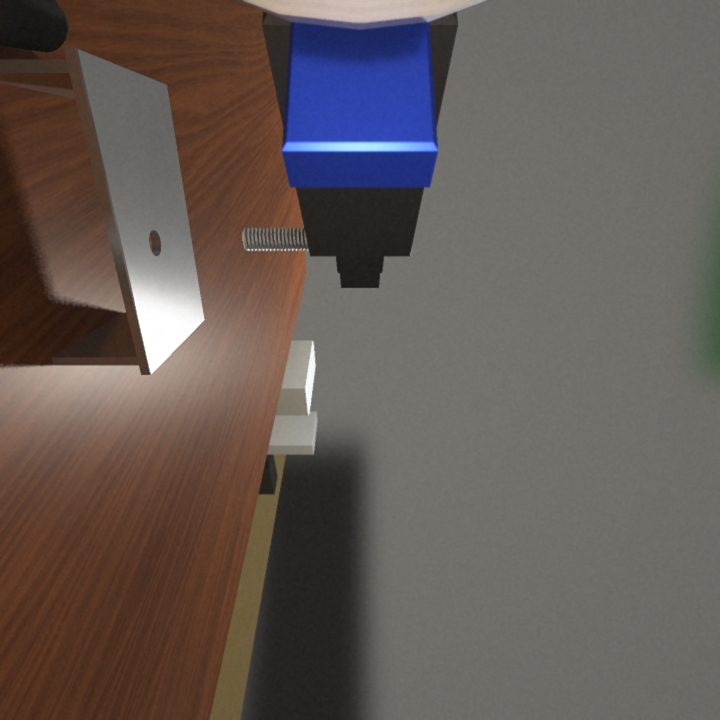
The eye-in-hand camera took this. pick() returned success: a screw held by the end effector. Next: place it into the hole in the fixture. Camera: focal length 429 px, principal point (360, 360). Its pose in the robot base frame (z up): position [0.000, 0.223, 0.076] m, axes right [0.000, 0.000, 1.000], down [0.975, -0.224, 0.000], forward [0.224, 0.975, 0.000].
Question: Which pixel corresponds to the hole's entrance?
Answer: (155, 243)
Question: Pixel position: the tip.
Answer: (245, 239)
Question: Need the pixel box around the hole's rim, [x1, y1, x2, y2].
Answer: [149, 229, 161, 256]
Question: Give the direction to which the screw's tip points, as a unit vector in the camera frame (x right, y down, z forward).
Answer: [-1.00, 0.00, 0.00]
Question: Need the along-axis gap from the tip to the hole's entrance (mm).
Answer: 31.5
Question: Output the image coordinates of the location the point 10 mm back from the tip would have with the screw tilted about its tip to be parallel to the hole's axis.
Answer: (274, 239)
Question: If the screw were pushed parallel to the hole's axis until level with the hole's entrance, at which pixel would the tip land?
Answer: (153, 239)
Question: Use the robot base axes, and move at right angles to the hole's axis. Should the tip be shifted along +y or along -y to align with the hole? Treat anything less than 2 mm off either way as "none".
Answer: none
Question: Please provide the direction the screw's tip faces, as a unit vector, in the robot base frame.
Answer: [0.00, 0.00, -1.00]
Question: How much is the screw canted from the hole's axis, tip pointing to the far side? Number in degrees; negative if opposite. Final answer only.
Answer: 0
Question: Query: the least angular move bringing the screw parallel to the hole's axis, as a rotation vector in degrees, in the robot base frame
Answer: [0, 0, 0]
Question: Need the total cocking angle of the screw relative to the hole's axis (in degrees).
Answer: 0
